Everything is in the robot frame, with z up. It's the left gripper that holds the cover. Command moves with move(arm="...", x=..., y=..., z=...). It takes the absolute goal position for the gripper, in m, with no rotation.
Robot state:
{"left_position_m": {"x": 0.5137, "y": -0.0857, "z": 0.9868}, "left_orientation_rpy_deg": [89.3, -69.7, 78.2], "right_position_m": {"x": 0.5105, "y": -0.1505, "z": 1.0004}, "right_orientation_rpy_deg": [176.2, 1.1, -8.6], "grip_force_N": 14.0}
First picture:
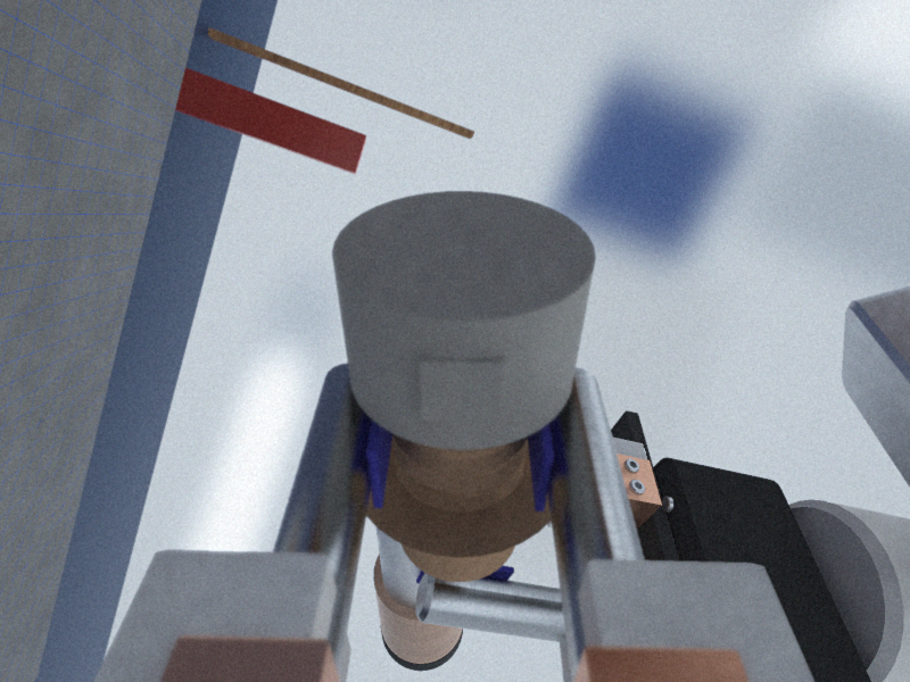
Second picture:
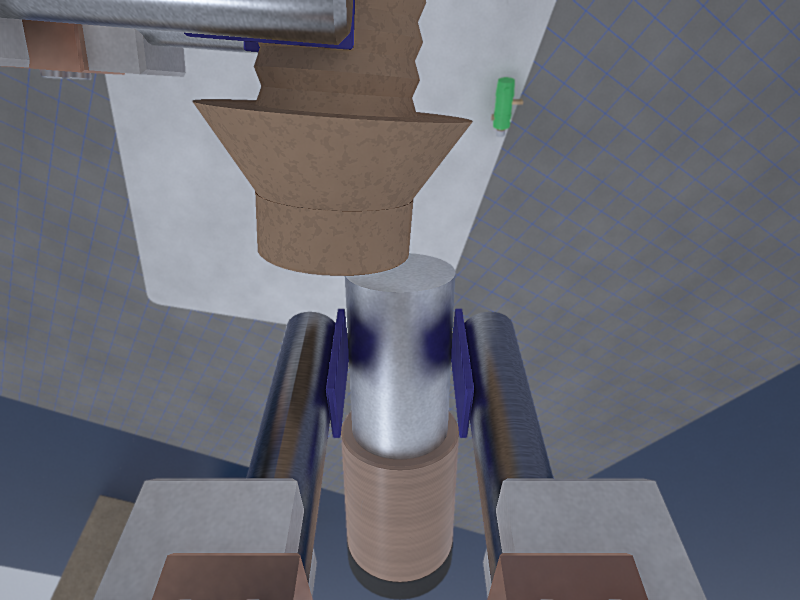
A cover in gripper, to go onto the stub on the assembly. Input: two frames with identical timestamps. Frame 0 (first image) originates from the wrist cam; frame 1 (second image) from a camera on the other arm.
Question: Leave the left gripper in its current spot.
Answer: move(arm="left", x=0.5137, y=-0.0857, z=0.9868)
